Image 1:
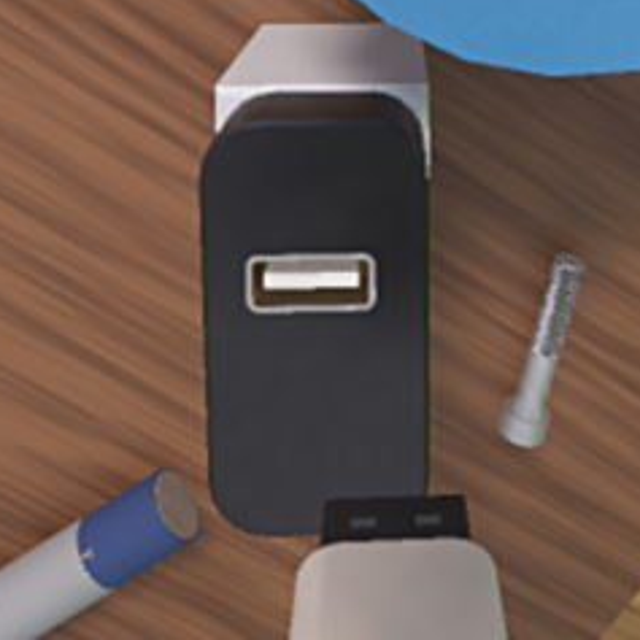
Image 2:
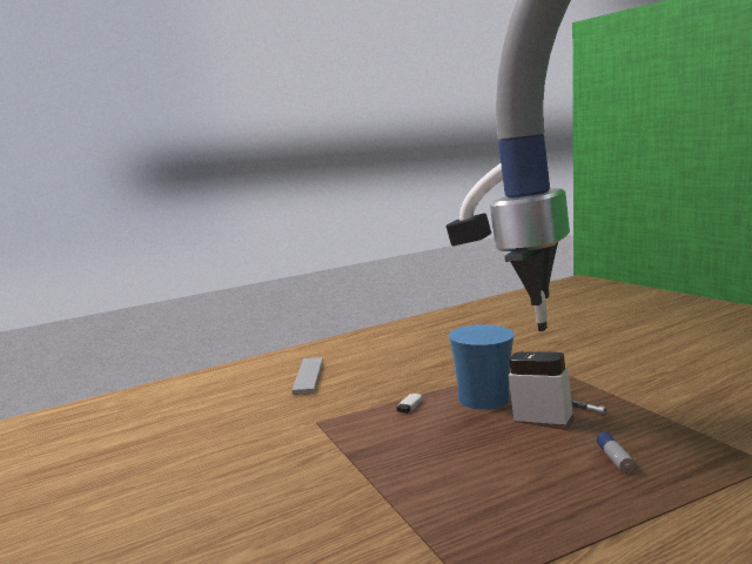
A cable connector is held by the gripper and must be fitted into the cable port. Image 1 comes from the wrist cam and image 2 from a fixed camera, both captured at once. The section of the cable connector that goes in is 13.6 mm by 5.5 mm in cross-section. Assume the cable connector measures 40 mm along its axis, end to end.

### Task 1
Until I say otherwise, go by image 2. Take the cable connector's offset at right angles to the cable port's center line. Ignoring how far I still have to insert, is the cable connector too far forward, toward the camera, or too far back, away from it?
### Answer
It's too far back.
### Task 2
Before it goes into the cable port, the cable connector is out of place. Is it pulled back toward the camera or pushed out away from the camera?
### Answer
Pushed out
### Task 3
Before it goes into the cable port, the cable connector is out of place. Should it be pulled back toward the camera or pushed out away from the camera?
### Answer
Pulled back
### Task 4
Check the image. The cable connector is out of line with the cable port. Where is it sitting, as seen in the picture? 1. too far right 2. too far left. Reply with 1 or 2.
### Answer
1
